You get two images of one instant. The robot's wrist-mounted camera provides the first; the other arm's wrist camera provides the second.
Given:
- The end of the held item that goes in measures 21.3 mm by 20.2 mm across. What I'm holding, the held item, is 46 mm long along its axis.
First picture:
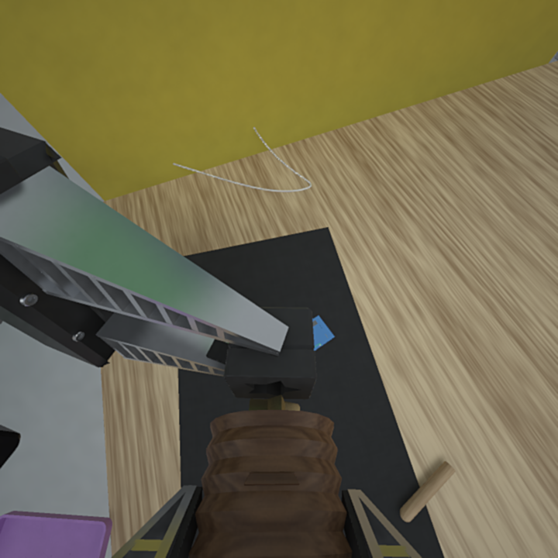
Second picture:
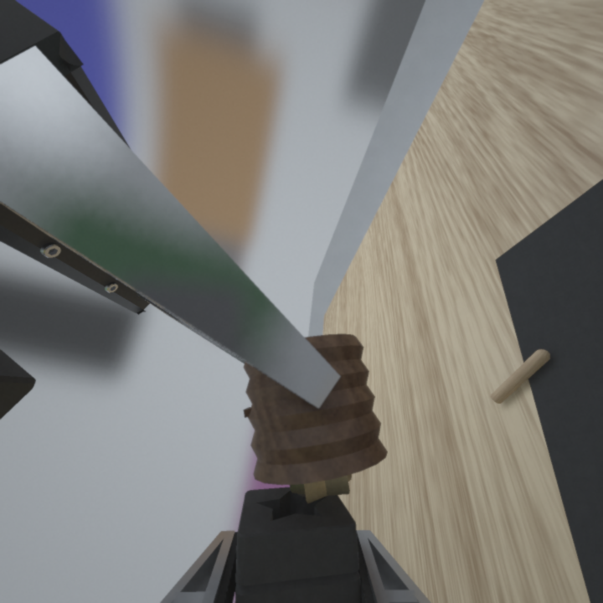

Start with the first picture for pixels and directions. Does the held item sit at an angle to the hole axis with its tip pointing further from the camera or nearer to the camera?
Further
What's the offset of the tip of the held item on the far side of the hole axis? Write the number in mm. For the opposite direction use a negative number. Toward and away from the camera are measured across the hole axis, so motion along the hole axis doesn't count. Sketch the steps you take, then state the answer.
The first picture: tip at [272, 404], hole at [271, 389]
The second picture: tip at [323, 489], hole at [293, 504]
Let g be the gap along the axis, d the offset away from the first picture's camera, and s the offset to the right in the first picture
s ≈ 0.8 mm
In the first picture it looks 5.6 mm out along the axis: 0.97 g + 0.25 d = 5.6
In the second picture it looks 10.0 mm across the axis (right is positive): 1.0 d - 0.05 s = 10.0
Solving: g = 3.2 mm, d = 10.0 mm
=> 10.0
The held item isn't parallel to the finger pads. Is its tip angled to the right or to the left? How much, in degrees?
Left, 1°
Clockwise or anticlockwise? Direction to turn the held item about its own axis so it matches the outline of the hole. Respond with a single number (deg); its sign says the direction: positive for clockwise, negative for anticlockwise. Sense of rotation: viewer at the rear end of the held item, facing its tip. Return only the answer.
-1
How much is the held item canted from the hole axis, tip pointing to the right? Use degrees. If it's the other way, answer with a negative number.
-1
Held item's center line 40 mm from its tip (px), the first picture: [271, 543]
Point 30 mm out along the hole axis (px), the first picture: [267, 488]
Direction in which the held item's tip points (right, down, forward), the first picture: [-0.01, -0.71, 0.71]
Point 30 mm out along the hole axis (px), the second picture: [291, 402]
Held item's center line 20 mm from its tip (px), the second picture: [313, 422]
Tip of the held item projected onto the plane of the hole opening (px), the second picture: [324, 501]
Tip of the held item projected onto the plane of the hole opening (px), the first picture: [272, 395]
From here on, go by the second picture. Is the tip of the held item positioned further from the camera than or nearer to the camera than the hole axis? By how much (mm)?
Further, 1.8 mm
